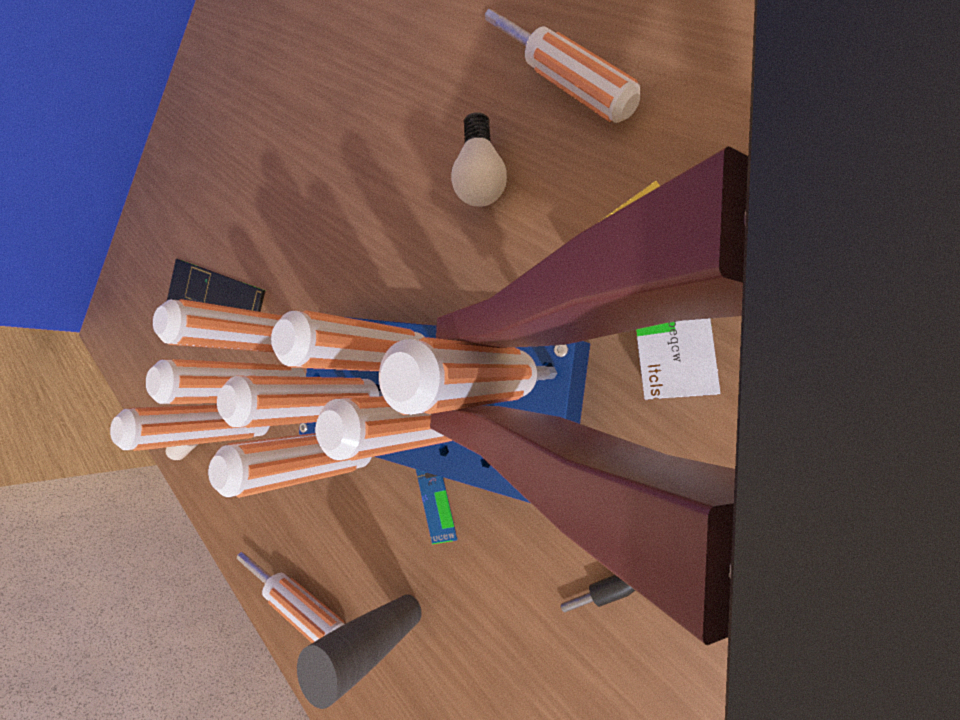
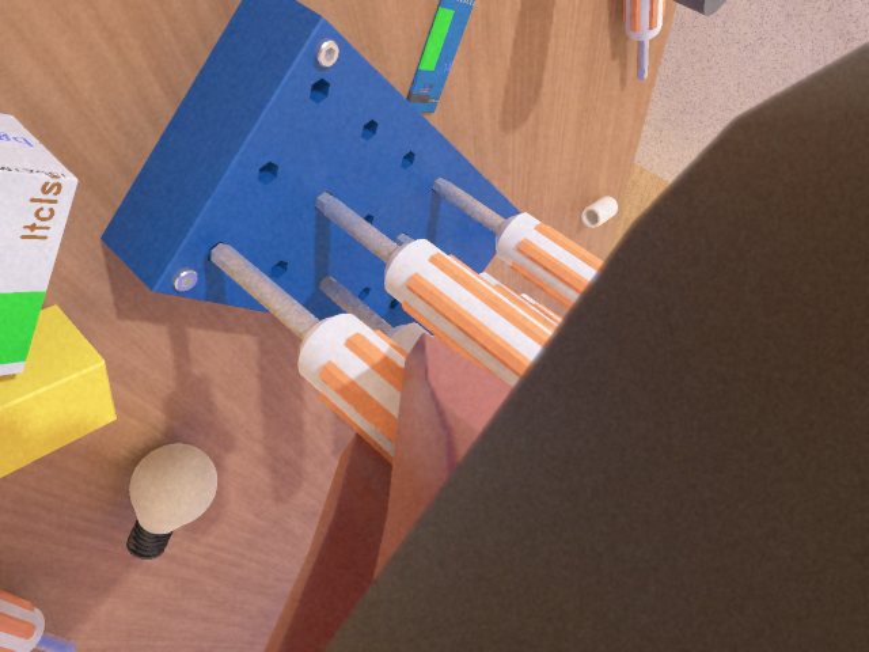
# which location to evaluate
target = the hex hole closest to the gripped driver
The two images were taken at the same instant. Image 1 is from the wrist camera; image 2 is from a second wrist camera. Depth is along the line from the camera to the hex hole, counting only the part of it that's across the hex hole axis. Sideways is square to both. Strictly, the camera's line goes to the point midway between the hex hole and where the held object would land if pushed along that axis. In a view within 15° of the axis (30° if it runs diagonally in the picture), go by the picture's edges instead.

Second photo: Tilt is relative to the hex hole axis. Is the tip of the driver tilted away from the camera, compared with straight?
Yes

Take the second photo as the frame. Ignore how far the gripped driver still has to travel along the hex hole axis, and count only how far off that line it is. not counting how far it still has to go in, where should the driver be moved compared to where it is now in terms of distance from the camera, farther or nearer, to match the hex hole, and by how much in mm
farther, 4 mm

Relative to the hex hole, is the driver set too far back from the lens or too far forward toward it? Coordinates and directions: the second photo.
Too far forward toward the lens, 4 mm.

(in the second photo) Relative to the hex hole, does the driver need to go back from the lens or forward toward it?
Back from the lens, 4 mm.
